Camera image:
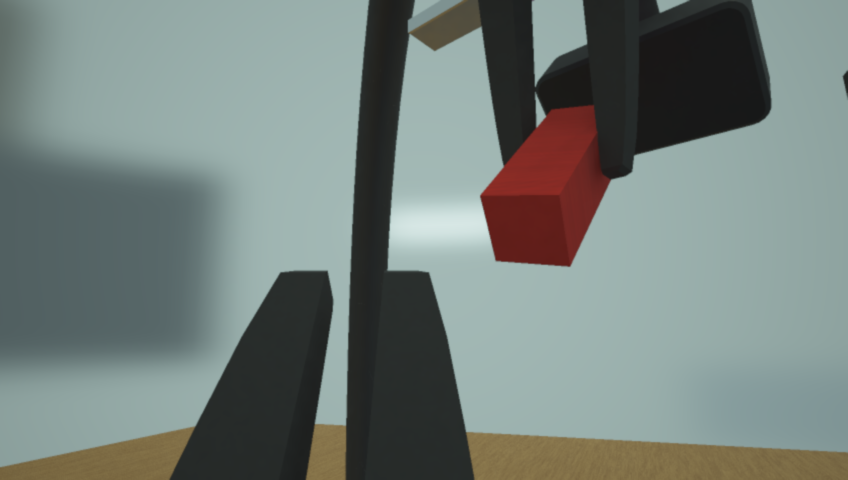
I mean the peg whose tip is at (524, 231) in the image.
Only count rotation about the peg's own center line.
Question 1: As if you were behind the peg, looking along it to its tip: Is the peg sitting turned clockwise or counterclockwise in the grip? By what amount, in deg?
13 deg counterclockwise
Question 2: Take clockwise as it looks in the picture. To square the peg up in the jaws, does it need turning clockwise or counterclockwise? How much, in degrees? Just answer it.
13 deg counterclockwise
